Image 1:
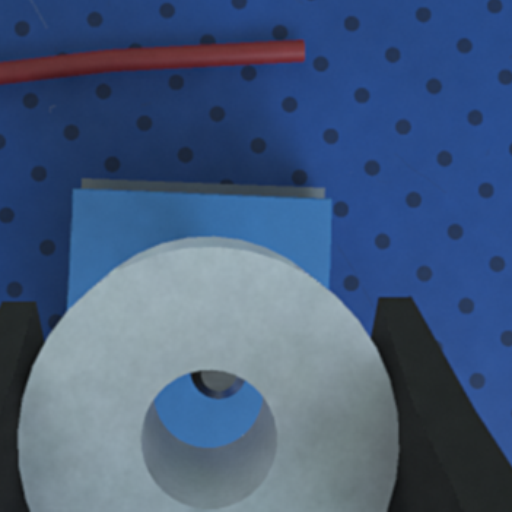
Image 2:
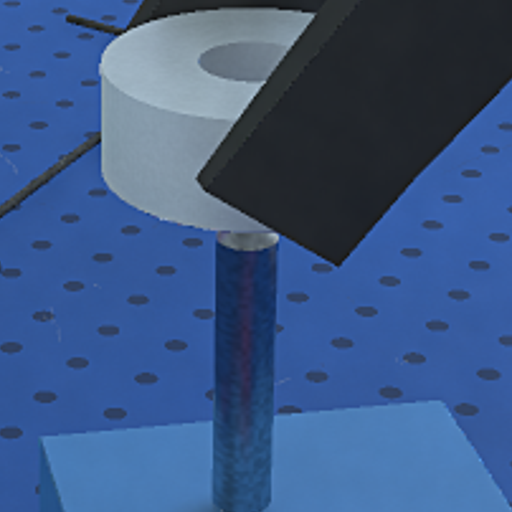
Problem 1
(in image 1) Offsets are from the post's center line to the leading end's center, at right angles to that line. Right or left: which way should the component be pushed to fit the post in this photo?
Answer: It should be pushed to the right.
